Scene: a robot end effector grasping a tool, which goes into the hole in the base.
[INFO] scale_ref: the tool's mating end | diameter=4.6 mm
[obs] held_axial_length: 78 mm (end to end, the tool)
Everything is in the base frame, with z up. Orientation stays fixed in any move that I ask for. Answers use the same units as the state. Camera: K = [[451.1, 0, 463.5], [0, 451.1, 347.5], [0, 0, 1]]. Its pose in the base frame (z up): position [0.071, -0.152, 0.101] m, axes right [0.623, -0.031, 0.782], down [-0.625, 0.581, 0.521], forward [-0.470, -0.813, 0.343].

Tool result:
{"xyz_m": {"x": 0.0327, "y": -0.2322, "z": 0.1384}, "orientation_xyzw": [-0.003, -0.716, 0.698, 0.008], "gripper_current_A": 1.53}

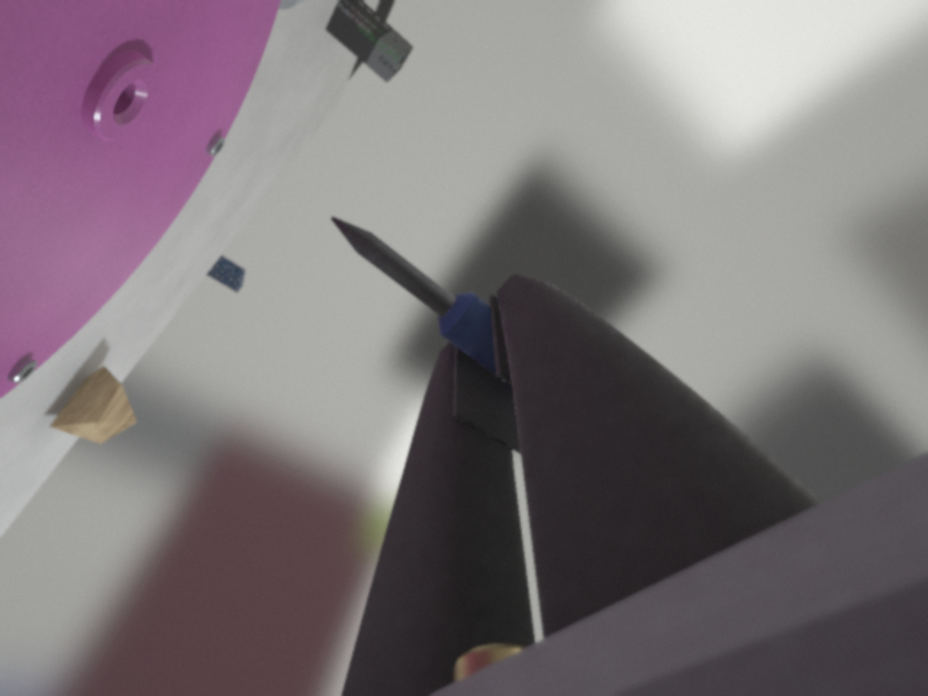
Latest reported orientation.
[-0.003, -0.716, 0.698, 0.008]
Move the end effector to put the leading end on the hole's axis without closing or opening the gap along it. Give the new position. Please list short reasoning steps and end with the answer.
Now at {"x": 0.0327, "y": -0.2322, "z": 0.1384}
Move by {"x": -0.0004, "y": 0.0065, "z": 0.0000}
x: 0.0327 - 0.0004 = 0.0323
y: -0.2322 + 0.0065 = -0.2257
z: 0.1384 + 0.0000 = 0.1384
=> {"x": 0.0323, "y": -0.2257, "z": 0.1384}
